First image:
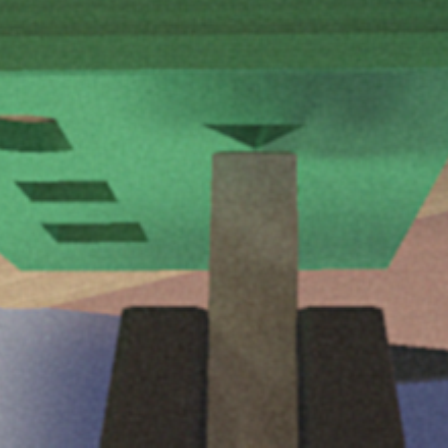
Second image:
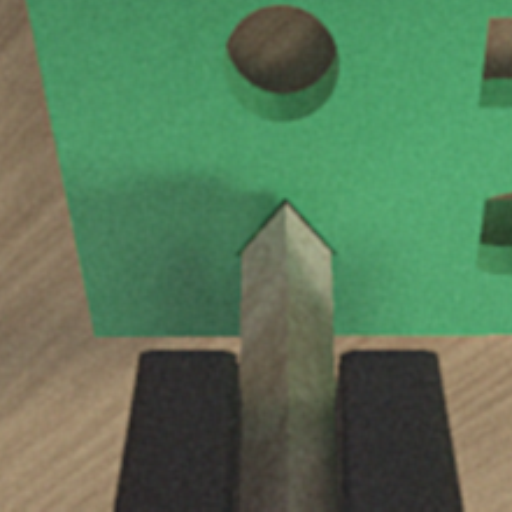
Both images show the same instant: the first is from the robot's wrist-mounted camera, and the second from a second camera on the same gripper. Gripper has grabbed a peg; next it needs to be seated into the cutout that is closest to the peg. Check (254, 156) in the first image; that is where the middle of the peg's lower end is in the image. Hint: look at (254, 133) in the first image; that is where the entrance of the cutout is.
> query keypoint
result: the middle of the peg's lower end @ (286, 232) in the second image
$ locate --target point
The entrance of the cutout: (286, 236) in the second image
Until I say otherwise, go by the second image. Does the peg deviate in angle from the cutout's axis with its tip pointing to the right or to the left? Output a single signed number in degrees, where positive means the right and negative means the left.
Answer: -1
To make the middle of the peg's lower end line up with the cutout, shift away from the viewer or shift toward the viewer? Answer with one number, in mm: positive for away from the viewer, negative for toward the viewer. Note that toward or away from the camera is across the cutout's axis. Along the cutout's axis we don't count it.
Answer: 3.1
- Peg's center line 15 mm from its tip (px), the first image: (253, 289)
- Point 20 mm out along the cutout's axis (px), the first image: (255, 316)
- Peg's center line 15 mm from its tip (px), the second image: (287, 354)
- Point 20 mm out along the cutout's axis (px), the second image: (285, 399)
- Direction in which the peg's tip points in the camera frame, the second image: [-0.01, -0.64, 0.77]
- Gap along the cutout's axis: 1.8 mm
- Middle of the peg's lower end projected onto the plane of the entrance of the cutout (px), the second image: (286, 219)
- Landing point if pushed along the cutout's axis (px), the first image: (254, 141)
